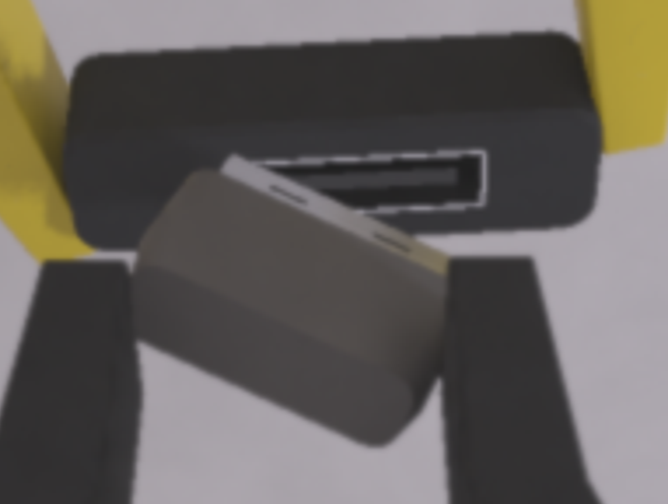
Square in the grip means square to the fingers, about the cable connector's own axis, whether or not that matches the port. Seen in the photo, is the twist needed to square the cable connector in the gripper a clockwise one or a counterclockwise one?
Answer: It's a counterclockwise twist.

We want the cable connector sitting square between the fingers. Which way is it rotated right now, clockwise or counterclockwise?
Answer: Right now it's rotated clockwise, by 20°.

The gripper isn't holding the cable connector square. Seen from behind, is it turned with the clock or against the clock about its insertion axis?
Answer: It's turned with the clock.

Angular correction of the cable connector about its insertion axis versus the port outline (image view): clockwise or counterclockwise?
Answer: counterclockwise

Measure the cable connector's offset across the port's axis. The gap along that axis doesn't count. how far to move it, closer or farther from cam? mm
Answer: farther, 5.2 mm

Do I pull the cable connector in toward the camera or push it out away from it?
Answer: Push it out away from the camera, 5.2 mm.

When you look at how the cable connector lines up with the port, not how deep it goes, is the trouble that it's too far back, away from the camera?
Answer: No

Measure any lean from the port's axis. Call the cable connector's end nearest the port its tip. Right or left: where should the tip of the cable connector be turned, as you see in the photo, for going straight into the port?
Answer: left

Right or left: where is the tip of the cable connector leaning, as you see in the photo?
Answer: right

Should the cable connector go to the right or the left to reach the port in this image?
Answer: The right

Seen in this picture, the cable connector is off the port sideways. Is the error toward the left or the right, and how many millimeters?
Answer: Toward the left, 3.4 mm

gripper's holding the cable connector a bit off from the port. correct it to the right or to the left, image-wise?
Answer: to the right

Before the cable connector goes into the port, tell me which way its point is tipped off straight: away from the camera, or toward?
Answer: Away
